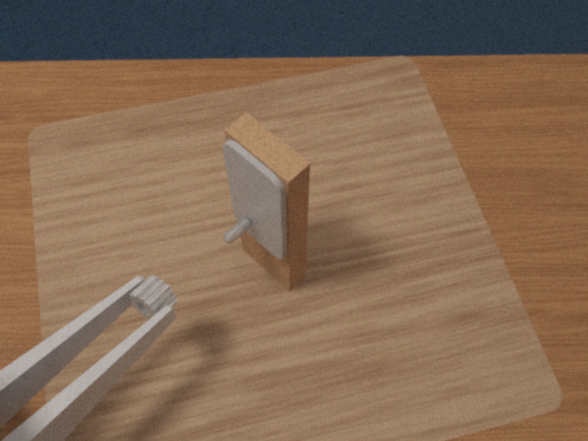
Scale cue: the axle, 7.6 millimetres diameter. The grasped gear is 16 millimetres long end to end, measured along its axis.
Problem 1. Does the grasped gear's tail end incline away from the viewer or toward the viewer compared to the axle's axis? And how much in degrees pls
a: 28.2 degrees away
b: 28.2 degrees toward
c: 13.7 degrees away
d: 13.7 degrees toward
d
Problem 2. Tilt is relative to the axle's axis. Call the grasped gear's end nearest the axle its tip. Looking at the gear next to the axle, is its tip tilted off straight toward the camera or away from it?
Its tip is tilted off away from the camera.
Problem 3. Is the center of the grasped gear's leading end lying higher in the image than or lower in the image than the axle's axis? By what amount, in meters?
Higher, 0.0026 m
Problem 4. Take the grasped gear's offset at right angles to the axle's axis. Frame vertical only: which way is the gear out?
Toward the top
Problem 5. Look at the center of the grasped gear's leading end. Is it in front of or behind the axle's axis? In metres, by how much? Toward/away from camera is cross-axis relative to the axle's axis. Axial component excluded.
Hard to tell from this view: probably between 0.0030 m in front and 0.0070 m behind. A closer look or another angle would help.
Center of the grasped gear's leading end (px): [163, 289]
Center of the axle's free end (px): [225, 241]
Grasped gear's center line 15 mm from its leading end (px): [144, 307]
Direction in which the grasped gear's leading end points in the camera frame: [0.58, -0.60, 0.55]
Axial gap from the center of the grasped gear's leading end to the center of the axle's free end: 0.0455 m
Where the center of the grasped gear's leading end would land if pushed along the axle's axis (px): [222, 237]
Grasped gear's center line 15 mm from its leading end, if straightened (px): [142, 307]
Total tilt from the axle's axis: 13.9 degrees
